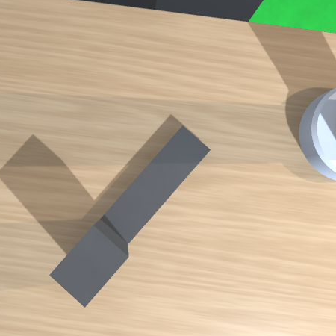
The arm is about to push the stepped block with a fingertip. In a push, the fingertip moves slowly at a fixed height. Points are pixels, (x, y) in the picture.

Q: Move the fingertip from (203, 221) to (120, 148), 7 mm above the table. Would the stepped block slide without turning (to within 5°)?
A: No
